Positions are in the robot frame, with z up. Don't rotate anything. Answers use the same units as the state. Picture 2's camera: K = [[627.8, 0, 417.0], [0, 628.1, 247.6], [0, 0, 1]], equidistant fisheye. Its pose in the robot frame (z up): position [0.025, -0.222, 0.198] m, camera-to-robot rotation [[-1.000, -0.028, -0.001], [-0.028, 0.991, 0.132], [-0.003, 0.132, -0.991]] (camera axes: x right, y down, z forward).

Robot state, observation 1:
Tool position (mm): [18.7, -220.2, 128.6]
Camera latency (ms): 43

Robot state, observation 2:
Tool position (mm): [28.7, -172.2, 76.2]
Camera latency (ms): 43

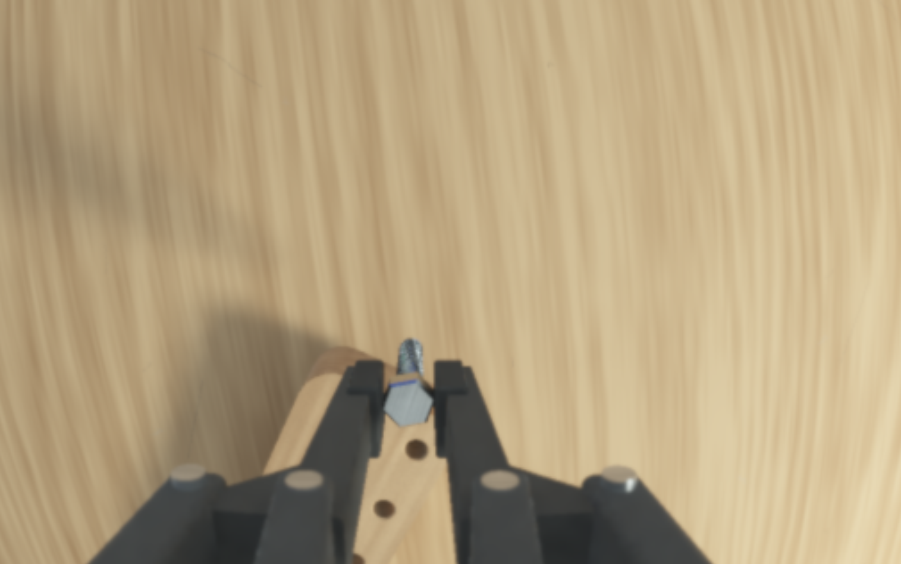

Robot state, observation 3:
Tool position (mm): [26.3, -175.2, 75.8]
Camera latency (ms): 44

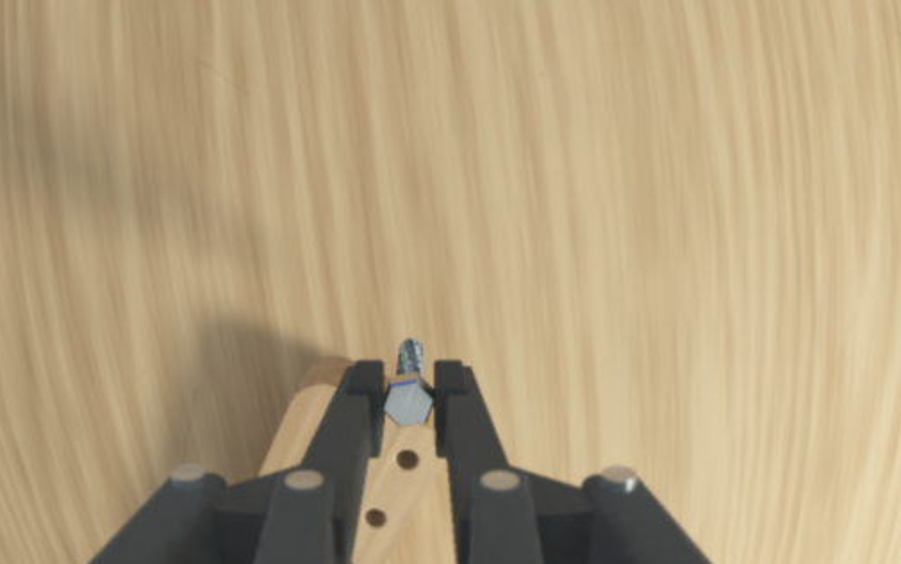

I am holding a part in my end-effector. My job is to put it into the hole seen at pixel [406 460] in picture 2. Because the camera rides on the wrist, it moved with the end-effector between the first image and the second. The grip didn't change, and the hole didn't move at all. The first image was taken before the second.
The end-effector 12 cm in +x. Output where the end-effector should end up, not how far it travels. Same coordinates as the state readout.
[146.3, -175.2, 75.8]
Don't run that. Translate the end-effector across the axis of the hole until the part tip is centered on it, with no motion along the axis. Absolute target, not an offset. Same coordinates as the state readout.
[26.7, -140.0, 75.8]
